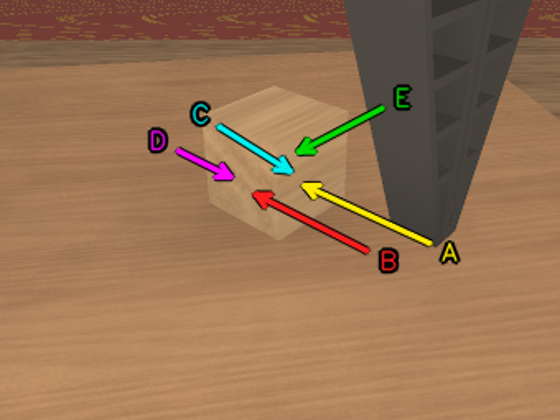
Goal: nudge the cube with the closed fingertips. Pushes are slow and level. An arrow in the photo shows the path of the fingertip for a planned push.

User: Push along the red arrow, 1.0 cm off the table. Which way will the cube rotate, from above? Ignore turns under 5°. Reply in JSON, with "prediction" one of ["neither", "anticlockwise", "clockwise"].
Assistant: {"prediction": "clockwise"}
